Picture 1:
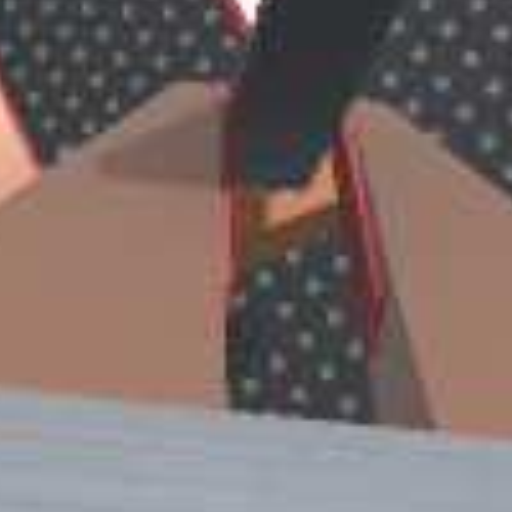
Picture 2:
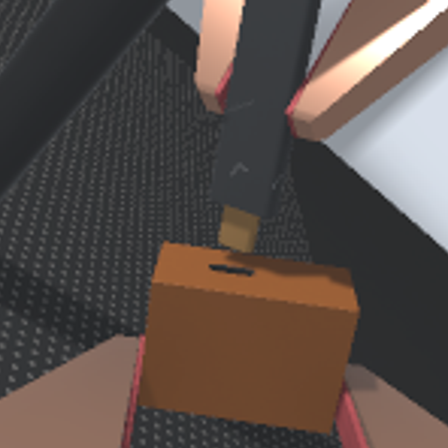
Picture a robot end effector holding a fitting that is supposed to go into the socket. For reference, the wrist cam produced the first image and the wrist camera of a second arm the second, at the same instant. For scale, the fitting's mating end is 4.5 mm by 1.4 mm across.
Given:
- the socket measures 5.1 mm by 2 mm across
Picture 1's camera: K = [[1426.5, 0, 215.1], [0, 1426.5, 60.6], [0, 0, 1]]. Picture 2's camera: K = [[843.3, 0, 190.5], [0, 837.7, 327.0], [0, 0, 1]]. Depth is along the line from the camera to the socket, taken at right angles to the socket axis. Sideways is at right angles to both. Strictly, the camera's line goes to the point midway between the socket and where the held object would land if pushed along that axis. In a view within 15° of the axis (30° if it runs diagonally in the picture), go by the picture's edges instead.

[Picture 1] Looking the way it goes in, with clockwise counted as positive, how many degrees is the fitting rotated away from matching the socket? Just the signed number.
+28.6
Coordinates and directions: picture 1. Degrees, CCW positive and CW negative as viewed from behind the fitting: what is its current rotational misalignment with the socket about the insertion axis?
-28.6°
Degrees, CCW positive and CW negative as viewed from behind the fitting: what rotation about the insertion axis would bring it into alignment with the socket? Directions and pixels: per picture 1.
28.6°
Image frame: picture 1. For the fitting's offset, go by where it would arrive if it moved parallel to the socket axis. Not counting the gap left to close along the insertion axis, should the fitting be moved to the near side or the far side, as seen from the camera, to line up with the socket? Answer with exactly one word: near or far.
far
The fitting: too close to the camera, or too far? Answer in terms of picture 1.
Too close
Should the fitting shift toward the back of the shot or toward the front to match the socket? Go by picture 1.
Toward the back
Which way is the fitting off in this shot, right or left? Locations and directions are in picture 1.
It's off to the right.
